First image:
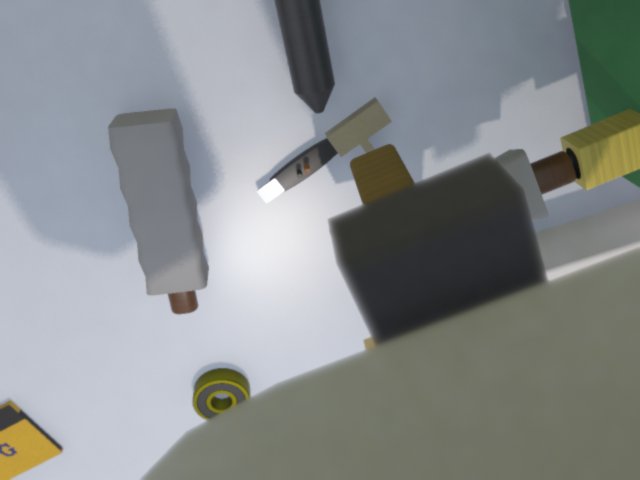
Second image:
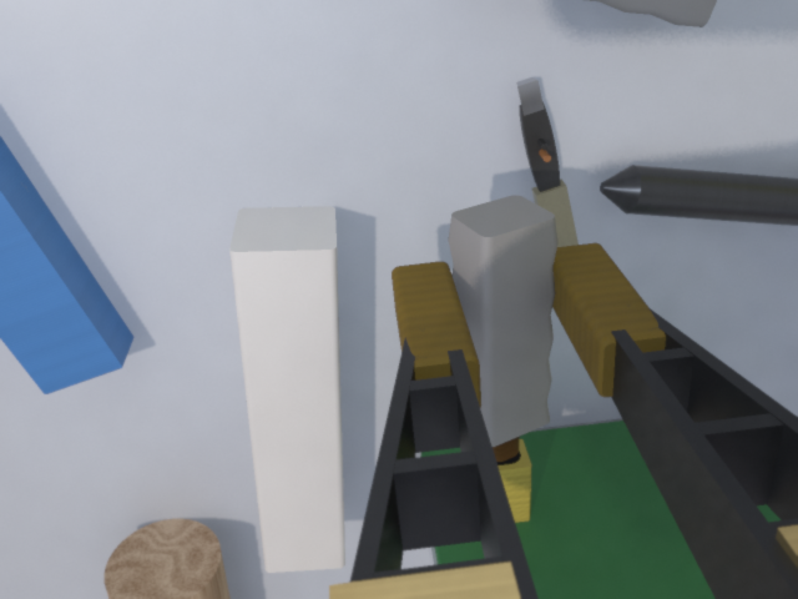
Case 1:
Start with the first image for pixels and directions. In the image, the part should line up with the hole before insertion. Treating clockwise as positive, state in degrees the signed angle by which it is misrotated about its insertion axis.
-21°
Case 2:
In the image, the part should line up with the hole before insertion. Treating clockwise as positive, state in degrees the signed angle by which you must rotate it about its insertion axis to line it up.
+21°
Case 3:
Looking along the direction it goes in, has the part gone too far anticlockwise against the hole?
Yes
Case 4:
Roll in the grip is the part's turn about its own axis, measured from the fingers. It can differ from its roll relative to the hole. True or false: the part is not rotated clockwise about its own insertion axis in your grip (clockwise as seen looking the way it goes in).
True
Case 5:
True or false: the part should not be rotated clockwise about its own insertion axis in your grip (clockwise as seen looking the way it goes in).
False
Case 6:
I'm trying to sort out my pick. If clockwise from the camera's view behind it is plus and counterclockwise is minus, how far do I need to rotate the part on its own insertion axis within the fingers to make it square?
22°
